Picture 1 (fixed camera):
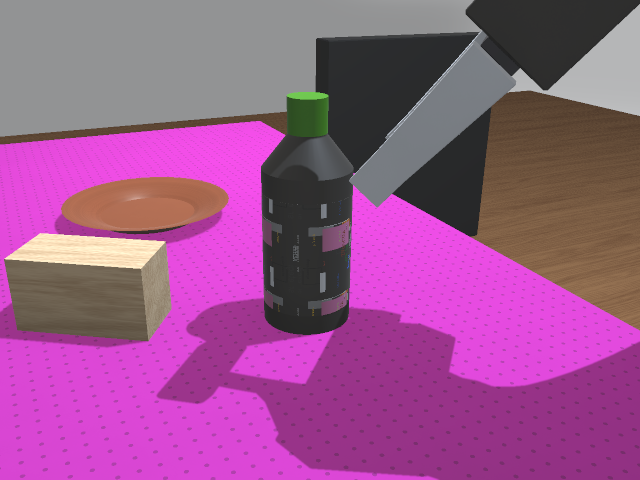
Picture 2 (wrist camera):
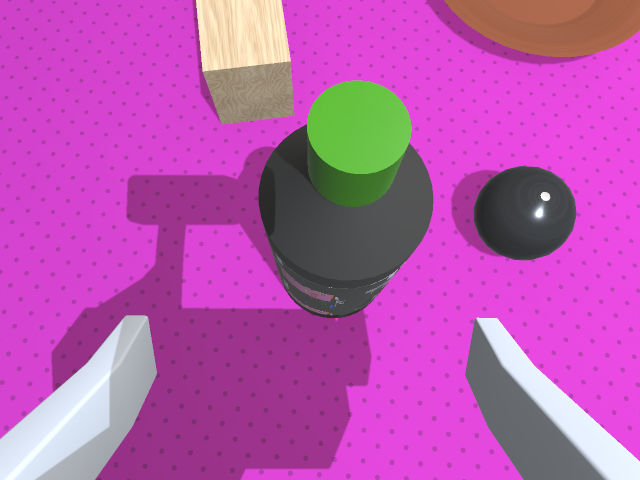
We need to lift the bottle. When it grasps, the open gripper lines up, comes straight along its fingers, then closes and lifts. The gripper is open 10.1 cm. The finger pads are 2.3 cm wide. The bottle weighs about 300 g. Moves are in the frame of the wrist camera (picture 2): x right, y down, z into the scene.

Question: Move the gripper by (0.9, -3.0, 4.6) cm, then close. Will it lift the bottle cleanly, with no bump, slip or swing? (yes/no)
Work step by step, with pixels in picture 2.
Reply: Open fingertips: (213, 248) and (456, 250)
Their height above the table: 8.9 cm
Way in: clear.
The fingers overlap it by 3.4 cm from their tips.
Width at the pads: 6.2 cm
Once gripped, the pads press on it about 10° from head-on.
Weight: about 300 g
Center of mass: (338, 232)
The pads can hold that.
Answer: yes

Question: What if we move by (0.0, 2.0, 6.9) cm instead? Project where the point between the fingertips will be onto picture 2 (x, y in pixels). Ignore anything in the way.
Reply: (314, 356)

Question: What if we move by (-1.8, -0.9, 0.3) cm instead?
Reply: (256, 317)

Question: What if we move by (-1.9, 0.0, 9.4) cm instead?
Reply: (278, 305)

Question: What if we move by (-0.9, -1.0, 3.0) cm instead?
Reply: (288, 303)
